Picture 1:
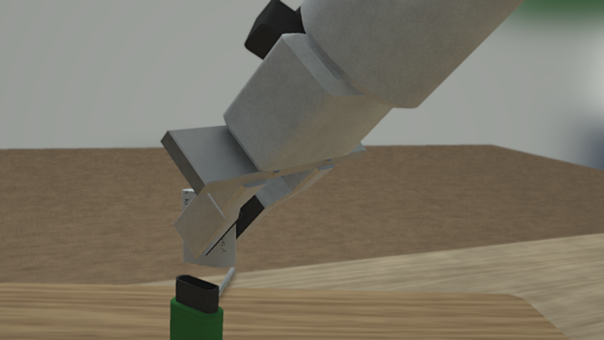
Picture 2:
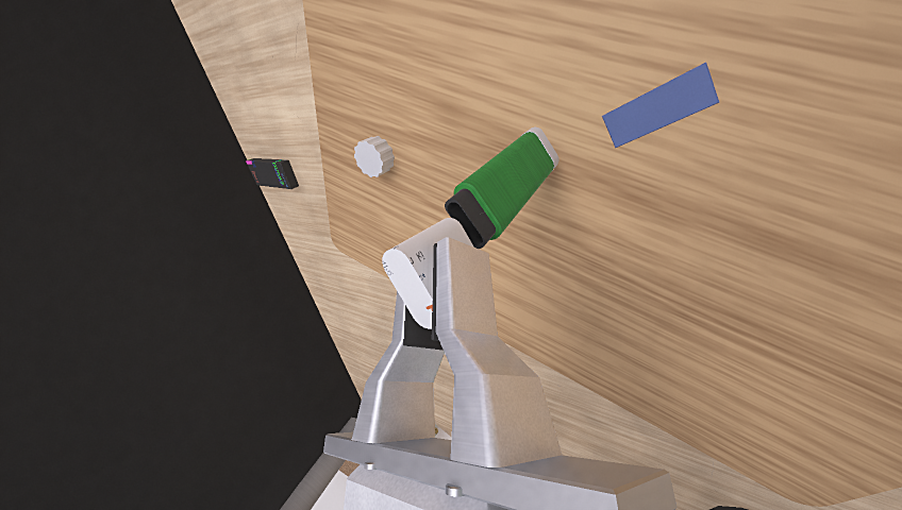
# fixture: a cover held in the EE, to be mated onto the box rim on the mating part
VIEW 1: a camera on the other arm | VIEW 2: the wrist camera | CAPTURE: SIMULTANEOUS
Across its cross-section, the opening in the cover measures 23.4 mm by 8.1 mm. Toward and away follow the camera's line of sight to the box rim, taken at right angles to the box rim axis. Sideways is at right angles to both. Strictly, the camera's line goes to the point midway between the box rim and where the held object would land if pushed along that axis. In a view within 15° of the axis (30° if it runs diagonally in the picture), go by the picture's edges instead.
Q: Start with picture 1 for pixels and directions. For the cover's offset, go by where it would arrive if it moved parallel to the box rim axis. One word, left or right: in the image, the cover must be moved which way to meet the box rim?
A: left

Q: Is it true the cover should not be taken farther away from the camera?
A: No

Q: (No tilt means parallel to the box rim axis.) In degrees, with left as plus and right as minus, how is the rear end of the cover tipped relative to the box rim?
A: +2.3°

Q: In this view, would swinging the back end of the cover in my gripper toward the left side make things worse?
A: Yes

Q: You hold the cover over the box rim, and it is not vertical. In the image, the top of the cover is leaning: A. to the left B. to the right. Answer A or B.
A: A

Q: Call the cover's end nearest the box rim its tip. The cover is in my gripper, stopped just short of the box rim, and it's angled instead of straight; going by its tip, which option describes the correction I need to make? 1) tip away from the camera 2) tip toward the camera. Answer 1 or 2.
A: 1

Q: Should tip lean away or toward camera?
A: away
